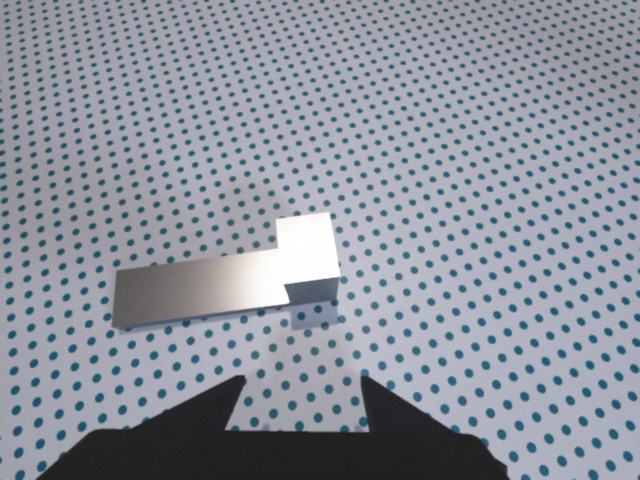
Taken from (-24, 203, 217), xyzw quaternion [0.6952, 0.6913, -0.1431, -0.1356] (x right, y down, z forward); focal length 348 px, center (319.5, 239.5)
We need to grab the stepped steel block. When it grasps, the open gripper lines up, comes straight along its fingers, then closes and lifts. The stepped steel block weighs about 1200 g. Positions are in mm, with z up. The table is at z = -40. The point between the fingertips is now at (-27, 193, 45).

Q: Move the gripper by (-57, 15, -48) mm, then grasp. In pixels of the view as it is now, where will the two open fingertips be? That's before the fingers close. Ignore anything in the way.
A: (290, 285) and (372, 286)

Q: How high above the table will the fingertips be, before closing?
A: 37 mm

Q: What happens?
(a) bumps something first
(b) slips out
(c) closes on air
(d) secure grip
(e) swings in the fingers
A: a
